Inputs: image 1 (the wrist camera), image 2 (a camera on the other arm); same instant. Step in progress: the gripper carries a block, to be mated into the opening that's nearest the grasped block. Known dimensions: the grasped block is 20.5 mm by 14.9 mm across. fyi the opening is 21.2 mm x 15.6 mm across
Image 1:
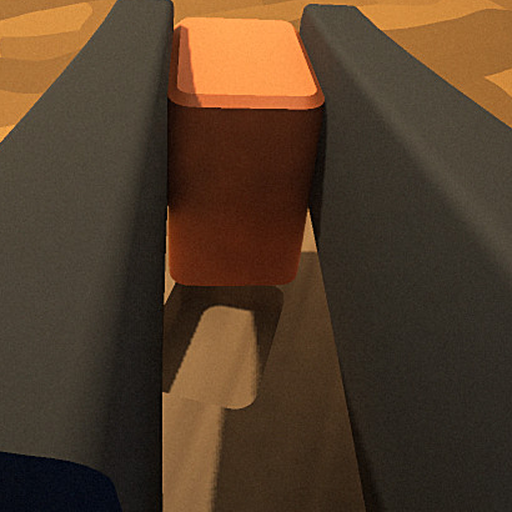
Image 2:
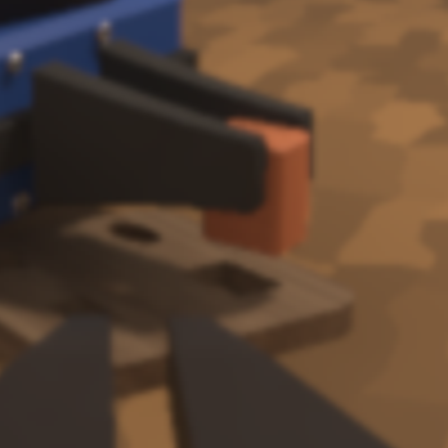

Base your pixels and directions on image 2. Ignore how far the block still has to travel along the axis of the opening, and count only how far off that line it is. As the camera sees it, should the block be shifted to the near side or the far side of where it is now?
the far side

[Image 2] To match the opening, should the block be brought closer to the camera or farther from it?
Farther

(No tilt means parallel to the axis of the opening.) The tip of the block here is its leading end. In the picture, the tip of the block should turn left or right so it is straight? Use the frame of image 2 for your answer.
left

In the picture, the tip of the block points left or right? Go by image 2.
right

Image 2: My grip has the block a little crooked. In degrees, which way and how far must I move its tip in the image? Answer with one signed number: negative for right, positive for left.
2°

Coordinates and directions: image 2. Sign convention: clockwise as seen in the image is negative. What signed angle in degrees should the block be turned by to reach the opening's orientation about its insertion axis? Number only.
-19

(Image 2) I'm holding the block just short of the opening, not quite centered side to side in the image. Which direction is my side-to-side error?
Rightward.

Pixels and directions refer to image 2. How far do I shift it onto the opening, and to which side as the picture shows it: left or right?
5.0 mm to the left

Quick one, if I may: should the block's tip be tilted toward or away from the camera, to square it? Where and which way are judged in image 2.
Toward

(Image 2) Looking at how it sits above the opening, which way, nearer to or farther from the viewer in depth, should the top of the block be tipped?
Away from the viewer

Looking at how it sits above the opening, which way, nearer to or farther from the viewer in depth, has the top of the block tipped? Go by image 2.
Toward the viewer
